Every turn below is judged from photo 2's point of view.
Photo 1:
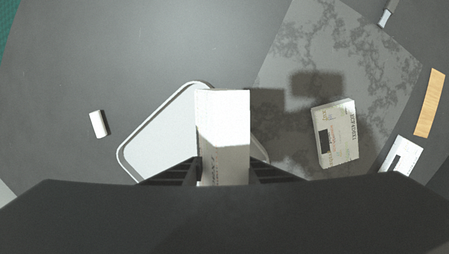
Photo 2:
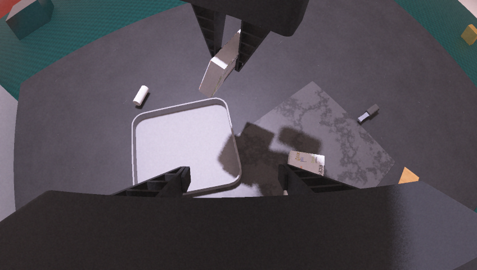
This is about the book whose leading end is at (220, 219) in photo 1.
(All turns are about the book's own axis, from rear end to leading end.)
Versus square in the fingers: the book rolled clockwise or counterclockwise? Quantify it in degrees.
clockwise, 15°
